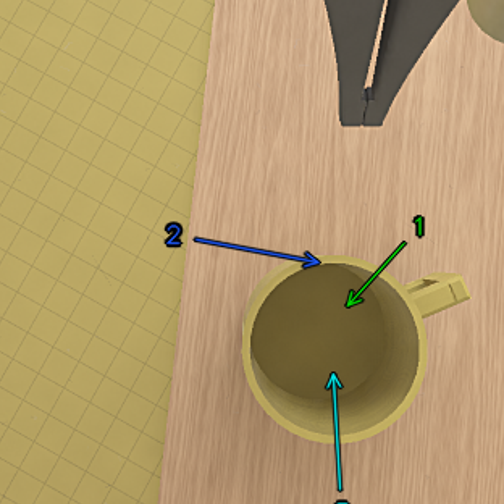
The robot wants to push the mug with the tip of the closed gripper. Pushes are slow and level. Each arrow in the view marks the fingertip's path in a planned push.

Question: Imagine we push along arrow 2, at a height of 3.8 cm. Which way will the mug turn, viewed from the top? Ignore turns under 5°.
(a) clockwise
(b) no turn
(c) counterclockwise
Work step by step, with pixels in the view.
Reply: The push goes from (195, 239) to (318, 262).
In the view, it goes mostly right.
The center of mass is at (333, 331).
The push's line passes above the center of mass.
Pushing right, above the center of mass, turns it clockwise.
Answer: a
